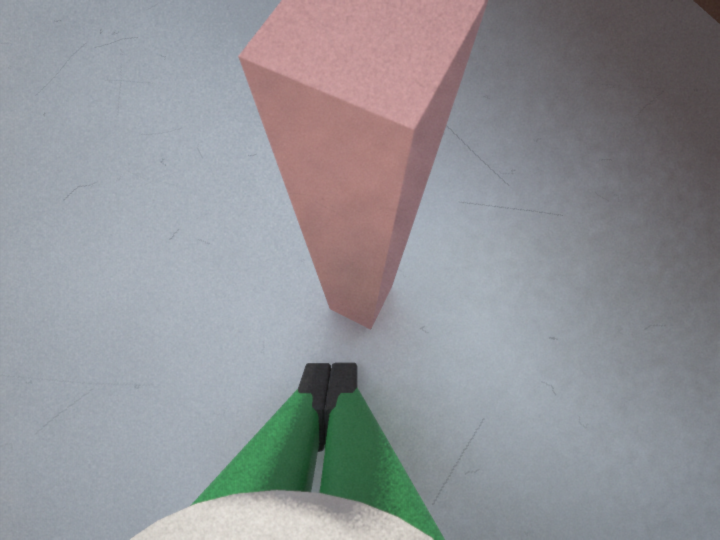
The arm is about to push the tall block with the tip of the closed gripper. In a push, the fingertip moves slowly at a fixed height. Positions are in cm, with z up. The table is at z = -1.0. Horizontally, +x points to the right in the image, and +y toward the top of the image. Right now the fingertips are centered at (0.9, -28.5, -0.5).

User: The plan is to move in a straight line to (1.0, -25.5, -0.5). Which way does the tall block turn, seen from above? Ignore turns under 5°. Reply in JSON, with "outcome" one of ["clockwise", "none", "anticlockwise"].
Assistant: {"outcome": "clockwise"}
